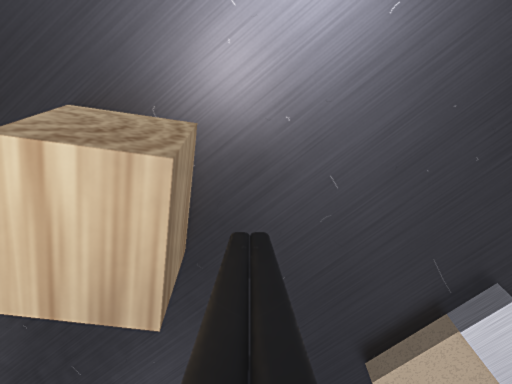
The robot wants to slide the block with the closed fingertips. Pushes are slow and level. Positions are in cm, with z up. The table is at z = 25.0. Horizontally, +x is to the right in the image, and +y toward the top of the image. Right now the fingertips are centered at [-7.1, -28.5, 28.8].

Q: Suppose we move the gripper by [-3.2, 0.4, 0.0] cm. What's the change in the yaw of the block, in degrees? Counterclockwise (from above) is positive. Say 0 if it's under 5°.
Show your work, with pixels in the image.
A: The push goes from [249, 240] to [148, 228].
In the image, it goes mostly left.
The center of mass is at [109, 206]. Projected to the push's height, it's at [96, 221].
The push's line passes through the center of mass.
Pushing left, through the center of mass, slides it with almost no turn.
Answer: 0

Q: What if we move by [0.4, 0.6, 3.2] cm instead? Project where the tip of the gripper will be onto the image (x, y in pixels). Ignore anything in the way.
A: [265, 276]

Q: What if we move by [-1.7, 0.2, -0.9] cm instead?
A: [200, 222]
